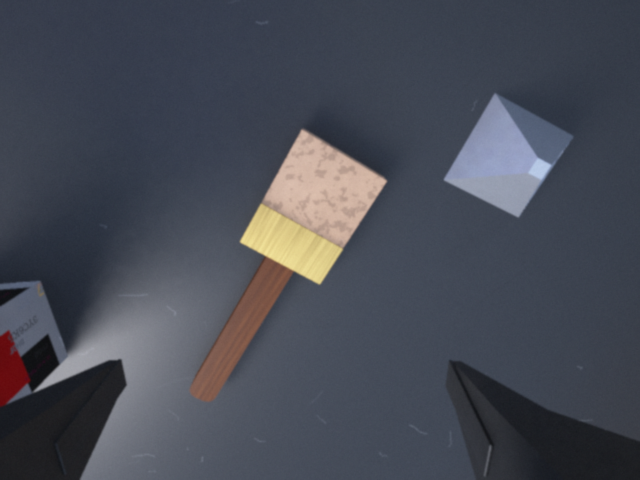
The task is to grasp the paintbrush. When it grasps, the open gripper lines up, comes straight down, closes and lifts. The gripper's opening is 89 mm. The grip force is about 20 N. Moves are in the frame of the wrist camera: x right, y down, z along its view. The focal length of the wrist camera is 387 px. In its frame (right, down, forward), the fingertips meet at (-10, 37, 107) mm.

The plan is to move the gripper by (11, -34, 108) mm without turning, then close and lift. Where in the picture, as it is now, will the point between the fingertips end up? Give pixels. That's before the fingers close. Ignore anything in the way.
(322, 245)

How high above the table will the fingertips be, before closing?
17 mm

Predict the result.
The fingers miss it, and close on air.

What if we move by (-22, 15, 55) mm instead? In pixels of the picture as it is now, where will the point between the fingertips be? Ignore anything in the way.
(245, 363)

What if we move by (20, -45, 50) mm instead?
(346, 219)

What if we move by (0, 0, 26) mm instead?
(292, 346)
